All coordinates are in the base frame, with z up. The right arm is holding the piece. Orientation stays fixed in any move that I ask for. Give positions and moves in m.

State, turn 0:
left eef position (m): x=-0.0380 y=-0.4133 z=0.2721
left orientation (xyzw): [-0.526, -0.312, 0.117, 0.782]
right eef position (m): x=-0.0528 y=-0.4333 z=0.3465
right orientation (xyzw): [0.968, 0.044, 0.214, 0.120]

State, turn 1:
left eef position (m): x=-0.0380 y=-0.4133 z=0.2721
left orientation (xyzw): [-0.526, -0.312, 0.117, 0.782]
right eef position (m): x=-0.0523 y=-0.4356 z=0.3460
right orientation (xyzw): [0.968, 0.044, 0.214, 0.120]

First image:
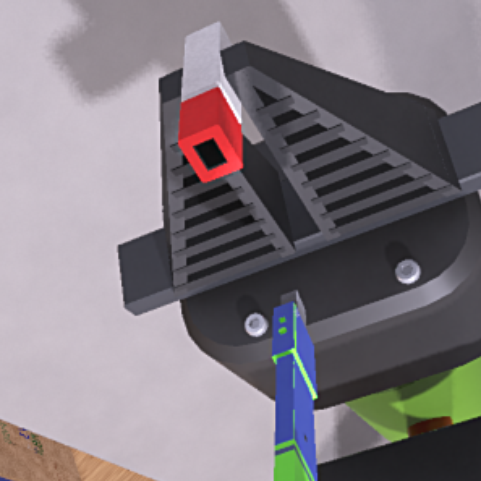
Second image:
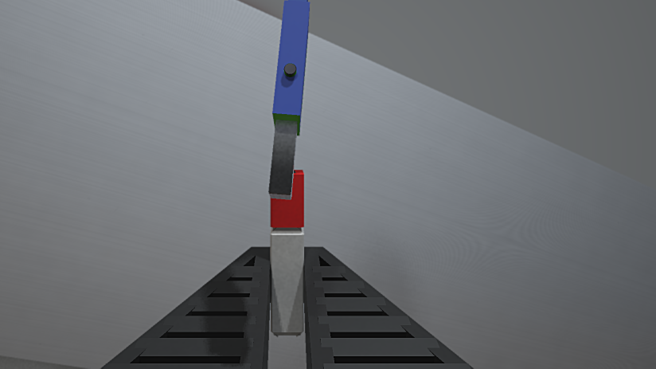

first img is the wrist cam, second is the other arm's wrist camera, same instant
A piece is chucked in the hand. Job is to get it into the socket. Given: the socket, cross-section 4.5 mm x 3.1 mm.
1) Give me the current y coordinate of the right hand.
-0.4356
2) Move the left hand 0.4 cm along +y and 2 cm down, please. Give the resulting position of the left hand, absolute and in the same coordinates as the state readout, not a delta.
x=-0.0380 y=-0.4093 z=0.2521
